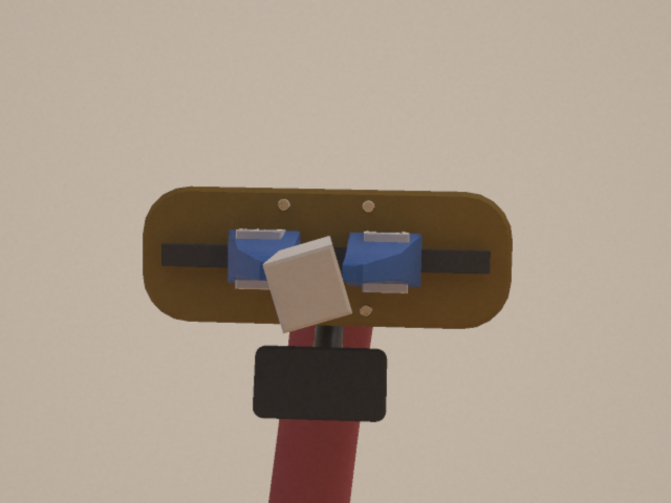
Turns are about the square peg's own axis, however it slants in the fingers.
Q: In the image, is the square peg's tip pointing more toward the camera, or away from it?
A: Toward
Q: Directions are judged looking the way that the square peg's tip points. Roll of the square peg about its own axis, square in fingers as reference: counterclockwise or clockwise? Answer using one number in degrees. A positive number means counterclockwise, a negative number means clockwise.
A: -18
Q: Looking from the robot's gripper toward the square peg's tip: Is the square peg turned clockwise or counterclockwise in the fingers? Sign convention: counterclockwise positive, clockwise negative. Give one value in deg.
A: -18
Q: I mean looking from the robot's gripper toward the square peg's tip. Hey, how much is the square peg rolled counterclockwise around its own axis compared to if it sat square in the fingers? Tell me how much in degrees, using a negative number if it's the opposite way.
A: -18
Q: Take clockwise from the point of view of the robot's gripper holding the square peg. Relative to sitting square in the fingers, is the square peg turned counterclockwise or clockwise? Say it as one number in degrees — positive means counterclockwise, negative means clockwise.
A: -18
